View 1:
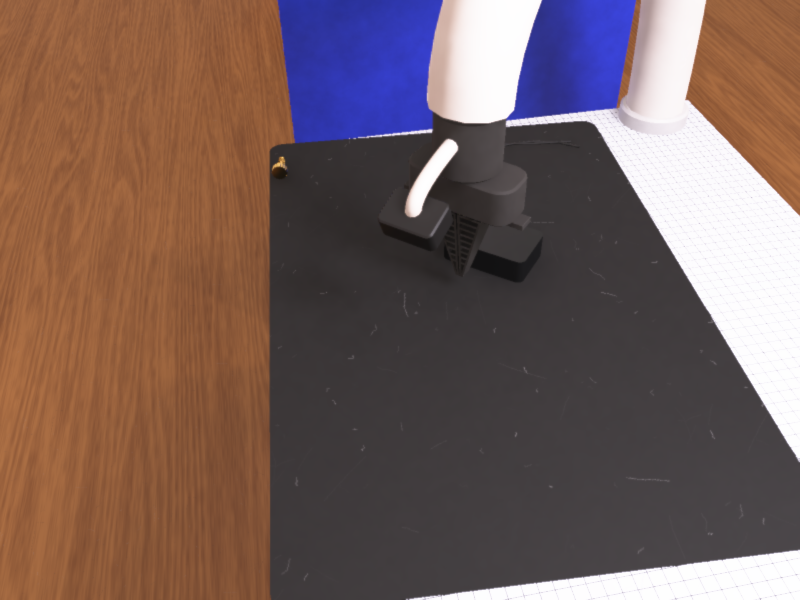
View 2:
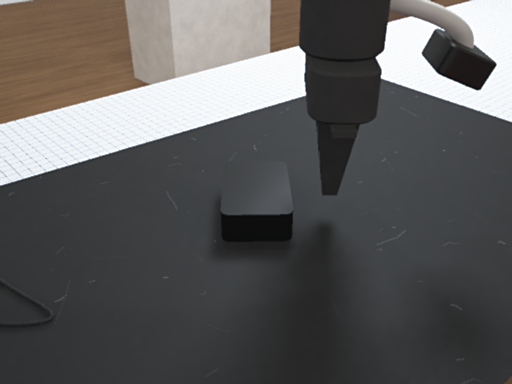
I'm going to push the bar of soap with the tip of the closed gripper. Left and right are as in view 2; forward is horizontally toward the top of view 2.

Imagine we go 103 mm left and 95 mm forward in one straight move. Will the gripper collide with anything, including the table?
Yes.
